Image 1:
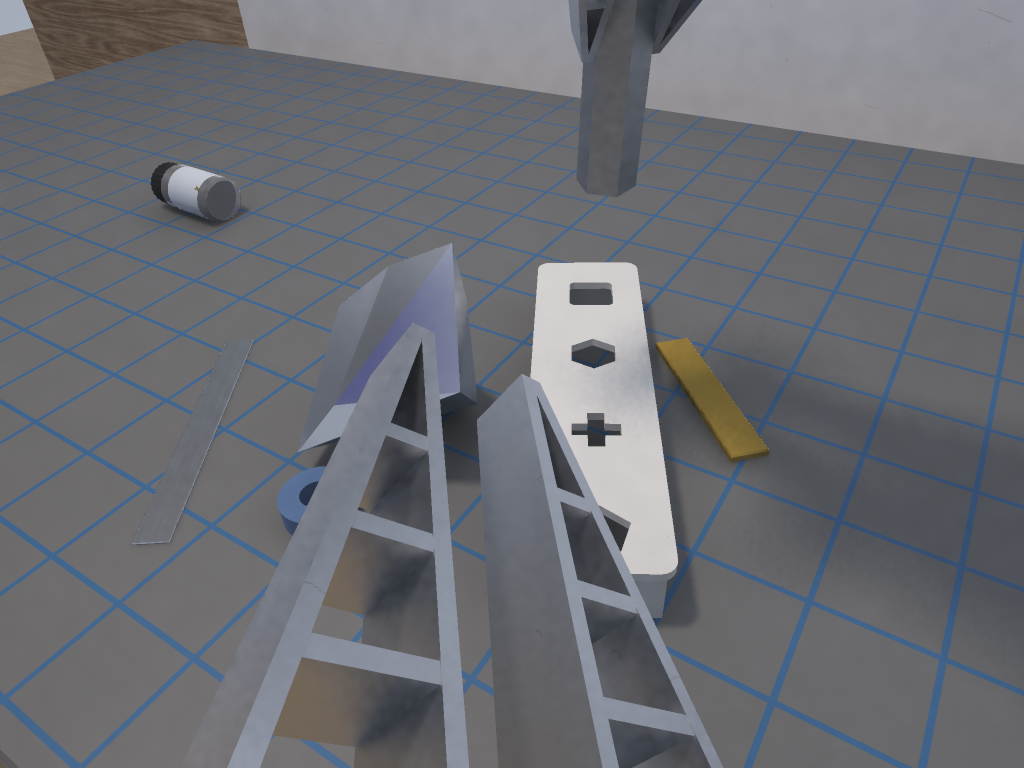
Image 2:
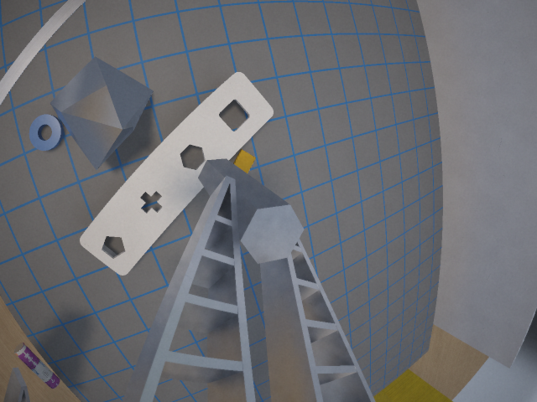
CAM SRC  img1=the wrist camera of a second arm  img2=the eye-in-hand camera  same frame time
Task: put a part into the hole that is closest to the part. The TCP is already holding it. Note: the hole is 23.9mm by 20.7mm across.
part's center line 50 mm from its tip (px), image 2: [242, 202]
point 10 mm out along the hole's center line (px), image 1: [593, 335]
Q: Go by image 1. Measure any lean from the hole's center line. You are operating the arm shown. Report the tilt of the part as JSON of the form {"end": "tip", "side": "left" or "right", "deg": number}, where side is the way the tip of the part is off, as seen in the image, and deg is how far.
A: {"end": "tip", "side": "left", "deg": 3}
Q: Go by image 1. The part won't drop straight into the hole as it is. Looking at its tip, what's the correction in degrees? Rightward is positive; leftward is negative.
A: +3°
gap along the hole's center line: 86.8 mm
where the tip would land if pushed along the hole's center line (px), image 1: [598, 359]
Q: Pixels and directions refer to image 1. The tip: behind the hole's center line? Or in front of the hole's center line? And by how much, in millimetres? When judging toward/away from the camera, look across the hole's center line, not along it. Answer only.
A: in front, 4.9 mm
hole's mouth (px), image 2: [192, 157]
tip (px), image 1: [605, 182]
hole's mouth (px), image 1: [593, 353]
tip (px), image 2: [217, 175]
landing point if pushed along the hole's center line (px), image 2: [190, 163]
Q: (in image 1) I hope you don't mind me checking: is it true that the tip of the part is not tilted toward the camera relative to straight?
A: Yes
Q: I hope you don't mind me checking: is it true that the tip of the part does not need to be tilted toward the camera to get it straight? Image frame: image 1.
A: No
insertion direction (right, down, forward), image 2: [-0.43, -0.21, 0.88]
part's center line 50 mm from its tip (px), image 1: [617, 51]
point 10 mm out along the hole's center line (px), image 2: [195, 158]
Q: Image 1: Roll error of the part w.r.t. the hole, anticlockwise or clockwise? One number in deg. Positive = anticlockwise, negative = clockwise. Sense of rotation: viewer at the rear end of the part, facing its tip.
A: +19
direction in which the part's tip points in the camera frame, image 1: [0.01, 0.71, 0.70]
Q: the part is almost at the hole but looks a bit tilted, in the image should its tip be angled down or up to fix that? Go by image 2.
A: its tip should be angled down.
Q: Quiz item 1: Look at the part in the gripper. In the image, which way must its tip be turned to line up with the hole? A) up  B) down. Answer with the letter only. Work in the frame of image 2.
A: B
